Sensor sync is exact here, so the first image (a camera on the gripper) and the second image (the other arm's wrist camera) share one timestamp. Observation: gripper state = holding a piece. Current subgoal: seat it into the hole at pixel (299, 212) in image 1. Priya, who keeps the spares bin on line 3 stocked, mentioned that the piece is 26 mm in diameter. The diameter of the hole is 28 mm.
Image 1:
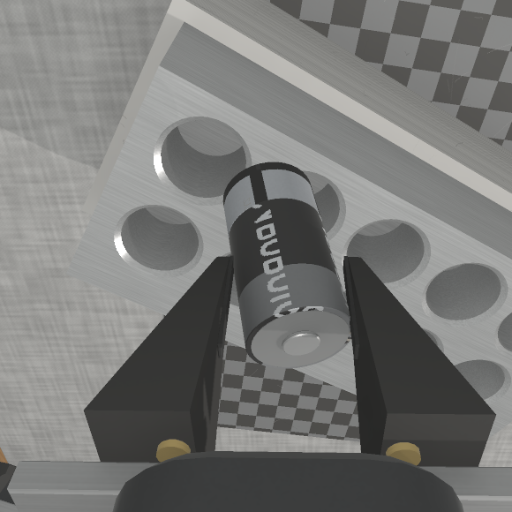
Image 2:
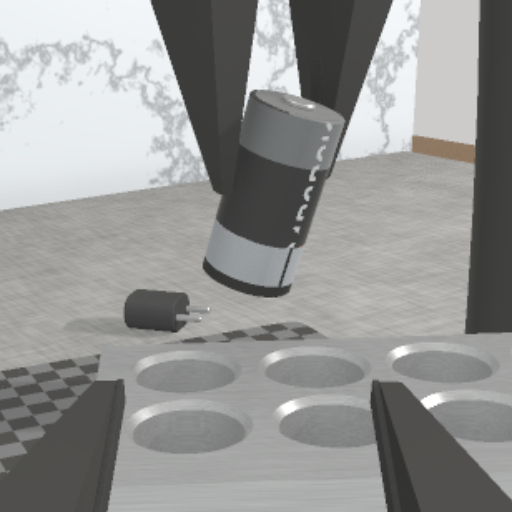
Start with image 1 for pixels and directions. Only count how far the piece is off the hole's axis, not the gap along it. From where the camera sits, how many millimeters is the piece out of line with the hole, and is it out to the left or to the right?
10 mm, to the left
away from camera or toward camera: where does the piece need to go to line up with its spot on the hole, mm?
away from camera, 20 mm
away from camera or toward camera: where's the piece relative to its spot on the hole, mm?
toward camera, 20 mm
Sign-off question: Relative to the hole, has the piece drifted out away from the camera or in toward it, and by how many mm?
In toward the camera, 20 mm
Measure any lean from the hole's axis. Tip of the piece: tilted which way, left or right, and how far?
11° to the left
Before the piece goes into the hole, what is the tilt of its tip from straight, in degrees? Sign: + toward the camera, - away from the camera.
+13°
